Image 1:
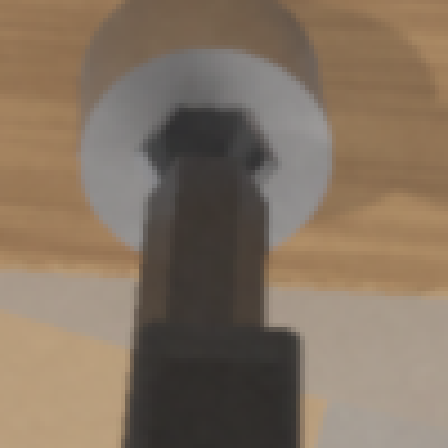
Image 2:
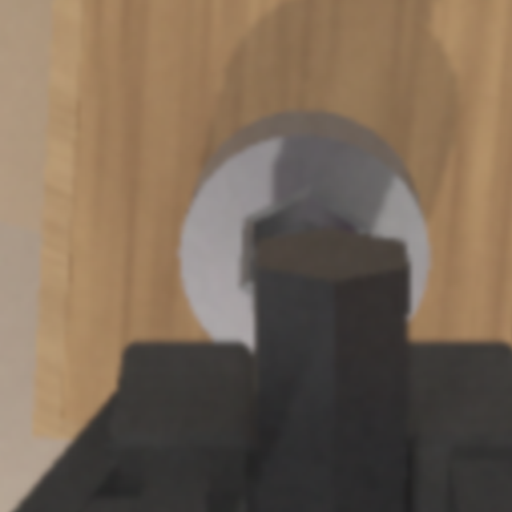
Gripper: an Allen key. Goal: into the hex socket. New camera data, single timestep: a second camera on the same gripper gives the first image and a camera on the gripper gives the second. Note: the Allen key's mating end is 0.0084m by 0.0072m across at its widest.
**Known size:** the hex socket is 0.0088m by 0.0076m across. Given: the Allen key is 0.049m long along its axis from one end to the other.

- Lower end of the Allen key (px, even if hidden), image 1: (208, 196)
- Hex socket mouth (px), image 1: (206, 160)
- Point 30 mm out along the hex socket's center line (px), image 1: (228, 413)
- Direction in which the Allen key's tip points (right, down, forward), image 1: [0.00, -0.55, 0.83]
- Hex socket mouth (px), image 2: (304, 258)
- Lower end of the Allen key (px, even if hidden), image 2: (305, 274)
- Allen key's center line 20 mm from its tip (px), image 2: (313, 377)
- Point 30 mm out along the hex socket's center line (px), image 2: (301, 375)
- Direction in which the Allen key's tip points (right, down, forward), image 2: [0.00, -0.31, 0.95]
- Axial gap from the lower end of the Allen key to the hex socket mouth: 5 mm
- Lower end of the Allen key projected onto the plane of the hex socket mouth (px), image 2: (305, 258)
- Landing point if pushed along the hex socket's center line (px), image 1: (205, 161)
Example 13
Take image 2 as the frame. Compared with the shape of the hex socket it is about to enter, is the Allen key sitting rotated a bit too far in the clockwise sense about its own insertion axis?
No
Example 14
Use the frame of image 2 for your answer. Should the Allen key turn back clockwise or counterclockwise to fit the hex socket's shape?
clockwise
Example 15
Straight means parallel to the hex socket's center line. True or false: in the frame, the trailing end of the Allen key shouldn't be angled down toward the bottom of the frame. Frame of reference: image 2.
True
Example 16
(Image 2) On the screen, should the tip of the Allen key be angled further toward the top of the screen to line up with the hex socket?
No
